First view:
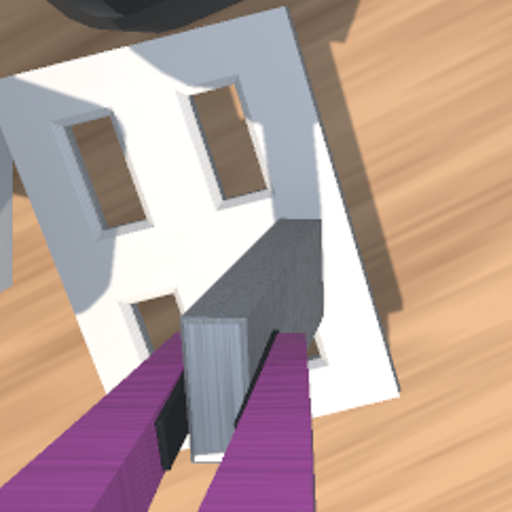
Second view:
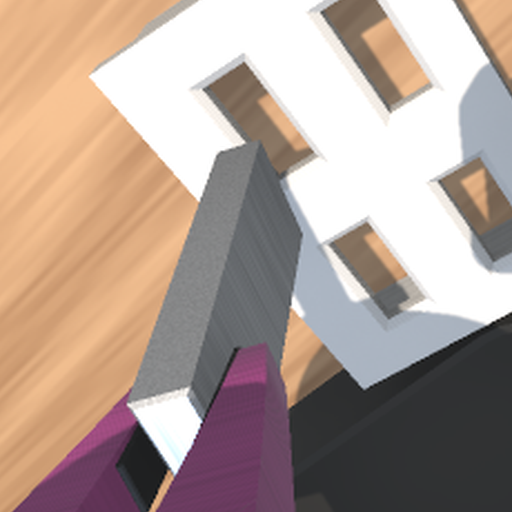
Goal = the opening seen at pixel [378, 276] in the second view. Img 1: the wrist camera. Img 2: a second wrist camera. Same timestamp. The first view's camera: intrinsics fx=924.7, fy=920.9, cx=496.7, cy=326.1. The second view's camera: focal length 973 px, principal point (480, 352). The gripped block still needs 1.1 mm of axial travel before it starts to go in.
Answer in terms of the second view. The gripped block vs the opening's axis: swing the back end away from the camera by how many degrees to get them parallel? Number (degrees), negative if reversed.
0.0
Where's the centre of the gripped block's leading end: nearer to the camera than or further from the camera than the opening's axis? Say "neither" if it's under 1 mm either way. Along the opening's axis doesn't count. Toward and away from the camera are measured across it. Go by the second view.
nearer
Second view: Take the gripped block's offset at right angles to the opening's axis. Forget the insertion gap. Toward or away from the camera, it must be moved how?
Away from the camera
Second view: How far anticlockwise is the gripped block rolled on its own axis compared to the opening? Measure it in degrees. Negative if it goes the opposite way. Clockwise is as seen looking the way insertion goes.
-15.0
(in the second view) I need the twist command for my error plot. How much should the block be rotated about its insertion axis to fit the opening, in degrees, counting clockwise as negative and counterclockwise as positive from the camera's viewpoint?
15.0°
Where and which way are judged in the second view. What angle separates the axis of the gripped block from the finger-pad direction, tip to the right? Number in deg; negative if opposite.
+0.7
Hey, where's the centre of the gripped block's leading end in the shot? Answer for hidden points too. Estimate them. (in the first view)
(302, 266)
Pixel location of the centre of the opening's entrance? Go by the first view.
(226, 144)
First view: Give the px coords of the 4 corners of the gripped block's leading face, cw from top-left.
(284, 221), (318, 221), (321, 311), (287, 310)
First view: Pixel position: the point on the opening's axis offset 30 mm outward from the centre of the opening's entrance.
(187, 160)
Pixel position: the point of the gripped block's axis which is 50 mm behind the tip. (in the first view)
(257, 334)
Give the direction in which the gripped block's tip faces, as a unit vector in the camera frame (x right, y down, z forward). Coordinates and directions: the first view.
[-0.05, -0.29, 0.96]
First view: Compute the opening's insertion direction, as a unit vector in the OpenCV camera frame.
[-0.05, -0.29, 0.96]
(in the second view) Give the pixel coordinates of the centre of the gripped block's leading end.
(261, 192)
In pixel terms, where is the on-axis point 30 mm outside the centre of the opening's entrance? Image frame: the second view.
(375, 359)
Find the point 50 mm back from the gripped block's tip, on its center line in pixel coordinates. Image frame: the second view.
(225, 337)
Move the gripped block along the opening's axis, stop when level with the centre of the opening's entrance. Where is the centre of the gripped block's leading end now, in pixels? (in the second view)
(262, 190)
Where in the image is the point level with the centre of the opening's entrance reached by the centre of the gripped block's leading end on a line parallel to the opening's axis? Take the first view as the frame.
(303, 265)
